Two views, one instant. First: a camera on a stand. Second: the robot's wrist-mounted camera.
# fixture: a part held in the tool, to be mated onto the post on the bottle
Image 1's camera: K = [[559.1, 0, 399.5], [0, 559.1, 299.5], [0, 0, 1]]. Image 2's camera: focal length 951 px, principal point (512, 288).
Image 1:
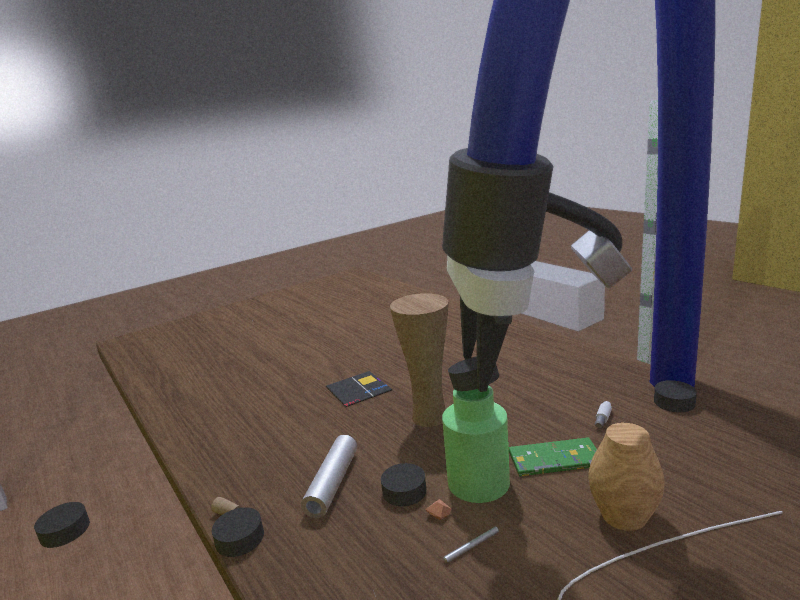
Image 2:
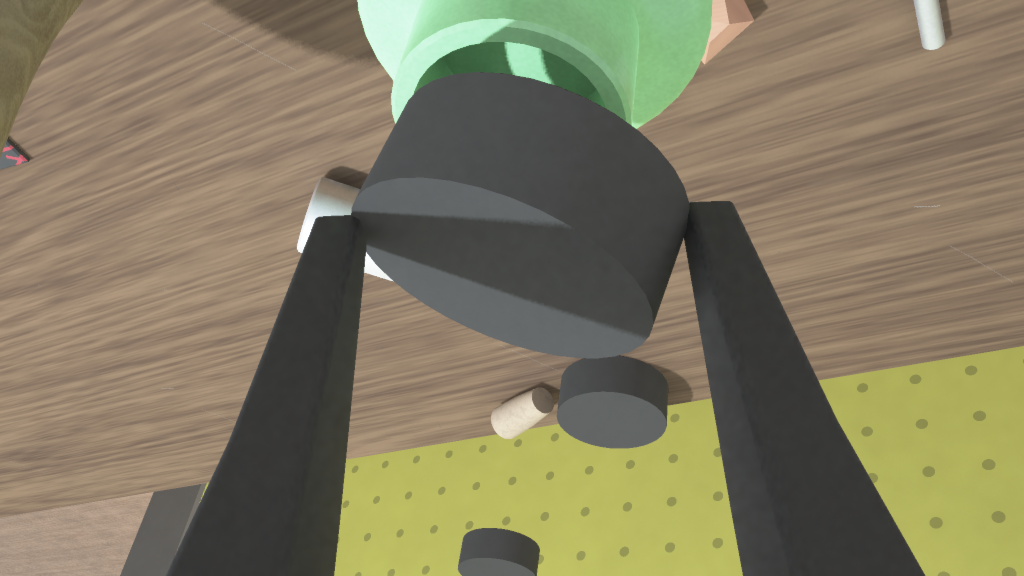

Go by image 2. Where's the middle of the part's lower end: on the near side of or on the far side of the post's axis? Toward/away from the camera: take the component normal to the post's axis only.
Near side
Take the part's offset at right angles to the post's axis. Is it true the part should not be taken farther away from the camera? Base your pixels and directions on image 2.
No
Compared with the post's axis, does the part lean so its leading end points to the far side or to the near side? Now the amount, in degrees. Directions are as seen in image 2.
Near side, 13°
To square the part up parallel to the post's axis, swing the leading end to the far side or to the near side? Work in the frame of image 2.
Far side
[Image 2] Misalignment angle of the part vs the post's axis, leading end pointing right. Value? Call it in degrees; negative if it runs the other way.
12
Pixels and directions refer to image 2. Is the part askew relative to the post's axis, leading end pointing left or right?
Right
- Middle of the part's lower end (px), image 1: (476, 381)
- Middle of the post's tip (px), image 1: (472, 391)
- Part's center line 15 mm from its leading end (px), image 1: (471, 364)
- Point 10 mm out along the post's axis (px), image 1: (472, 380)
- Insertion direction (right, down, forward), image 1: [0.10, 0.94, 0.34]
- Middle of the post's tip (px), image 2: (509, 123)
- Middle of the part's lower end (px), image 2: (542, 177)
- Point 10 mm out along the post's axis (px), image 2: (499, 173)
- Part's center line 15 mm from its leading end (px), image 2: (500, 273)
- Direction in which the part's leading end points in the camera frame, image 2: [0.36, -0.84, 0.41]
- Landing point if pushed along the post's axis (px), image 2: (552, 115)
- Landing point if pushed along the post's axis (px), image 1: (477, 394)
